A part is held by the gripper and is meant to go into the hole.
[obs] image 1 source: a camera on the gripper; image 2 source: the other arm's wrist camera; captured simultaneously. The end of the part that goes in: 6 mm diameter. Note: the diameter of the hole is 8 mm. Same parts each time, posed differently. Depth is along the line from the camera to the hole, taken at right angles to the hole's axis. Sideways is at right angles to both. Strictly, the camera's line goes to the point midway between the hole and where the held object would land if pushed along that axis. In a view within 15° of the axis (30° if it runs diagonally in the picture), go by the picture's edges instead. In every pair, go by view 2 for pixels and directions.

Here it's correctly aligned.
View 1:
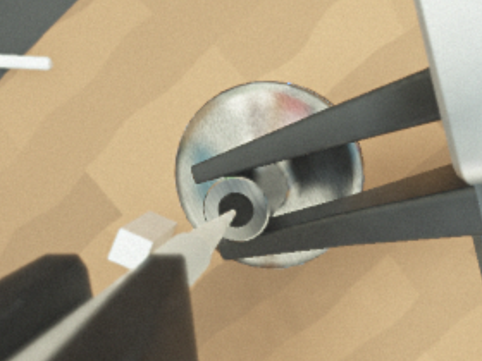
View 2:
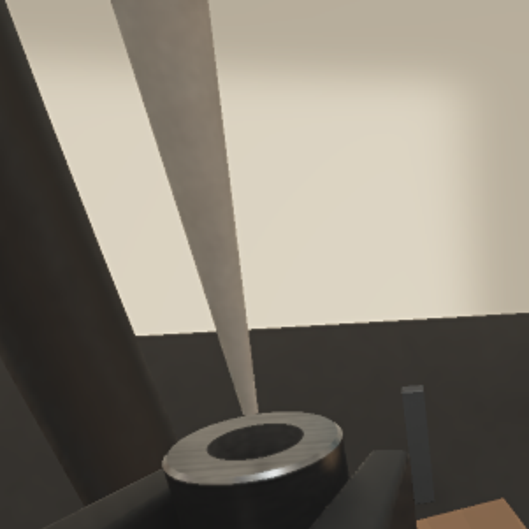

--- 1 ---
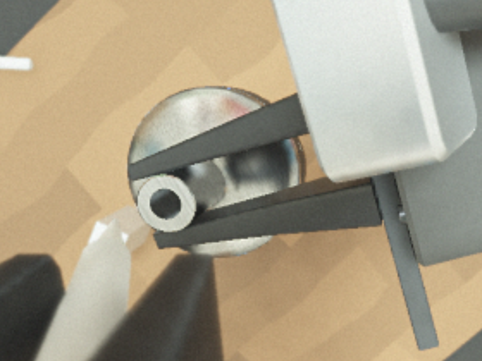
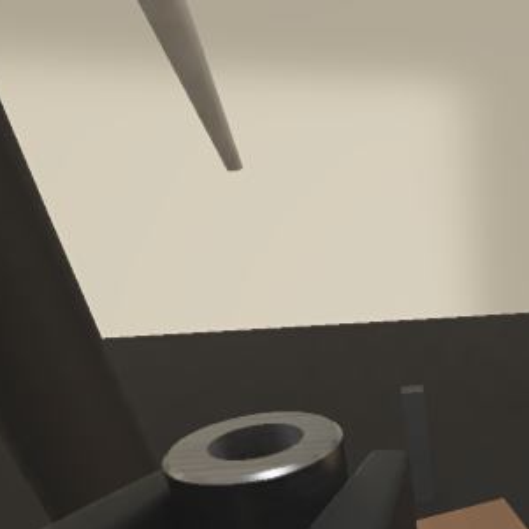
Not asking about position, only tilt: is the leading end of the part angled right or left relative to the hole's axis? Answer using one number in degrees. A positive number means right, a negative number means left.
13
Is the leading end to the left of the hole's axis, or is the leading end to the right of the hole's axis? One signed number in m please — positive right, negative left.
0.0026
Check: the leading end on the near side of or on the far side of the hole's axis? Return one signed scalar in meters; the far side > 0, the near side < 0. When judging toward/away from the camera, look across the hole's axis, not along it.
0.0013
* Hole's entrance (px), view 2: (256, 440)

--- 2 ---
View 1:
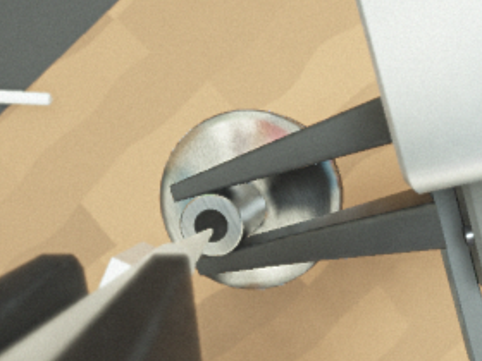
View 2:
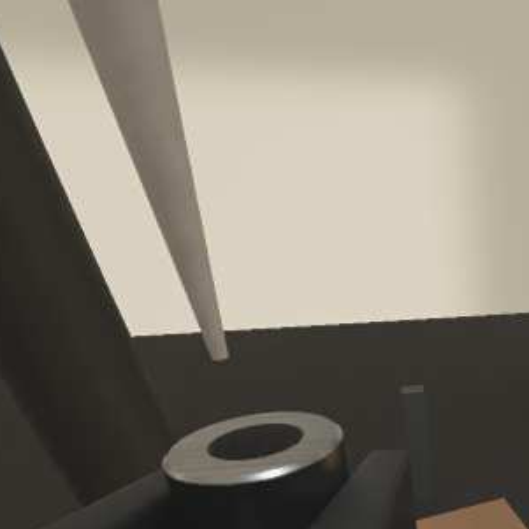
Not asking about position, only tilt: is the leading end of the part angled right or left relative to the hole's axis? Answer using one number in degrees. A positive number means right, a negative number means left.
3
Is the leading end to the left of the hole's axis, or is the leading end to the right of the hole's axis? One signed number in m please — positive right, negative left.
-0.0013
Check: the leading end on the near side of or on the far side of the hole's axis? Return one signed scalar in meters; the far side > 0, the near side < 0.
-0.0015
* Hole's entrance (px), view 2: (256, 440)

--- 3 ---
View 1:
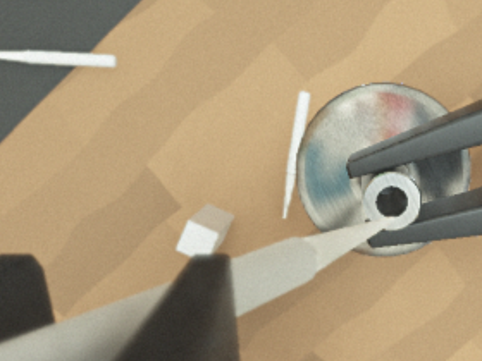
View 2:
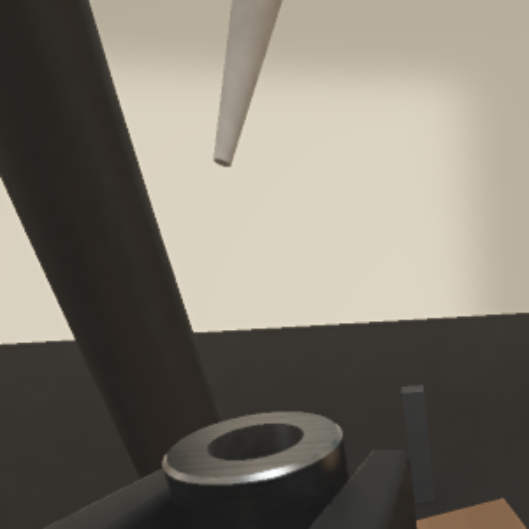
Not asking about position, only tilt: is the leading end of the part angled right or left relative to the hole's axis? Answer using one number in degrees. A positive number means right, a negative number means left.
-21
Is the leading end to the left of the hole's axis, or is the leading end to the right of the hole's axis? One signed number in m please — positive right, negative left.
0.0017
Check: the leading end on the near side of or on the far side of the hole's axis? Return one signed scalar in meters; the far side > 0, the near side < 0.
0.0002
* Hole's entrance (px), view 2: (256, 440)

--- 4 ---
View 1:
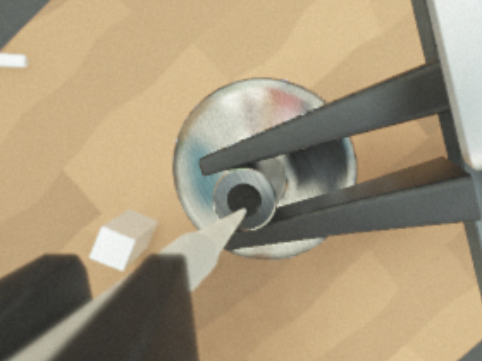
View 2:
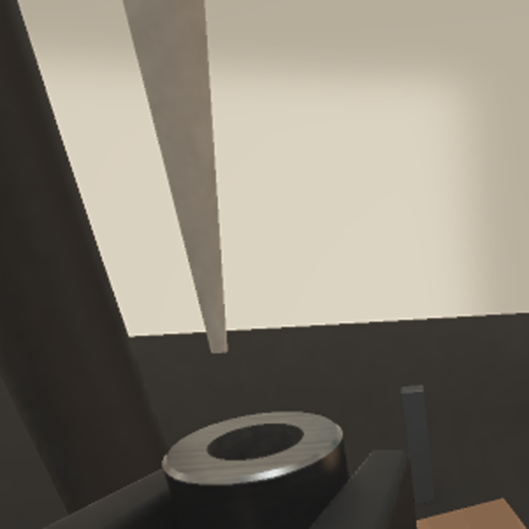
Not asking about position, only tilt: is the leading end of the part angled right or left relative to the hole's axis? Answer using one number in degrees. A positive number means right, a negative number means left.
-4
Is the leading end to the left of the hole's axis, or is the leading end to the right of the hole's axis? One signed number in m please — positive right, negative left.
-0.0013
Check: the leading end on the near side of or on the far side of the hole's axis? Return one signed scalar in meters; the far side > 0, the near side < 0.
-0.0001
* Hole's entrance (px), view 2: (256, 440)
